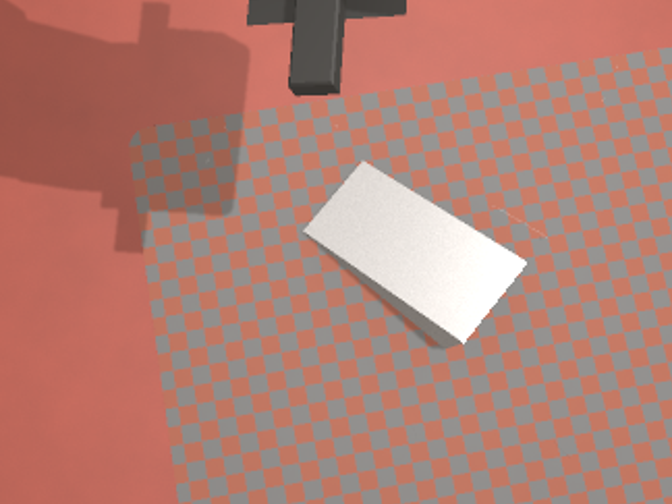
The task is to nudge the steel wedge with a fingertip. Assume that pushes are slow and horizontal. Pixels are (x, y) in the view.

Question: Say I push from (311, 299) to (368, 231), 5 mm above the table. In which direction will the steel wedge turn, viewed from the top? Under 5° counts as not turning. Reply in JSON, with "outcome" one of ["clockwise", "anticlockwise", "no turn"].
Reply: {"outcome": "clockwise"}
